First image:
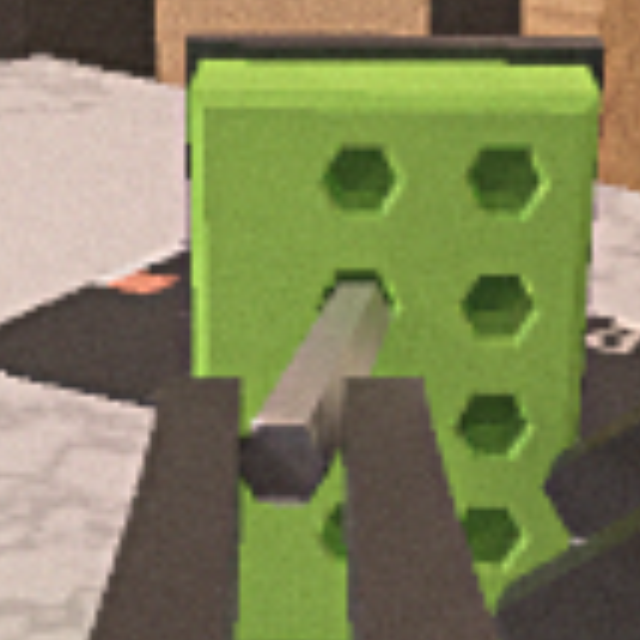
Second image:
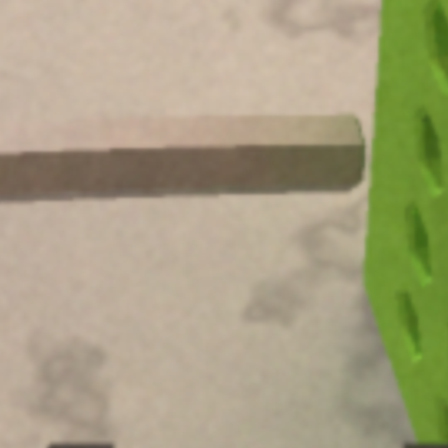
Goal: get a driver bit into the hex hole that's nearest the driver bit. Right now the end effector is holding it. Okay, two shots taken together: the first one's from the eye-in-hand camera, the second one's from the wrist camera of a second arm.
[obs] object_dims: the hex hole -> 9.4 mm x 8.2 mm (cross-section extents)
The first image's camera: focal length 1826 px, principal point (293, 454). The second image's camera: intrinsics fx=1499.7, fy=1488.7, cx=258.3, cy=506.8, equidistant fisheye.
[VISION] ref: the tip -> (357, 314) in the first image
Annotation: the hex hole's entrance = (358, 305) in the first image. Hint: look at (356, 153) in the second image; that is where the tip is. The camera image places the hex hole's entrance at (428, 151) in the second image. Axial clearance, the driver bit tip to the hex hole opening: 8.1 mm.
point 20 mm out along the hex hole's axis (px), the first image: (355, 361)
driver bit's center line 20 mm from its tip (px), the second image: (169, 157)
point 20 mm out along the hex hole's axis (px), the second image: (247, 183)
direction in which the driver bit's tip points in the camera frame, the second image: [0.98, -0.06, 0.19]
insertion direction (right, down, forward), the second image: [0.97, -0.21, 0.10]
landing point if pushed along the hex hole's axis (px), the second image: (429, 141)
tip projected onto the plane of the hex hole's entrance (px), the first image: (358, 293)
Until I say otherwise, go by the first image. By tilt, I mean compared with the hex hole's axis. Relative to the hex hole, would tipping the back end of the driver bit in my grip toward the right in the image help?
Yes
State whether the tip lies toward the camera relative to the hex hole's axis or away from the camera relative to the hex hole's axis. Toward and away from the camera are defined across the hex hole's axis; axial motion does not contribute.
toward
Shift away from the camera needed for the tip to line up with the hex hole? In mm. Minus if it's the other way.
1.6
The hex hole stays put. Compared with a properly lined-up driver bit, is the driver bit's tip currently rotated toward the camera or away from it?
The tip is rotated 9° away from the camera.
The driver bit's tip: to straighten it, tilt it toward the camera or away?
Toward, by 9°.
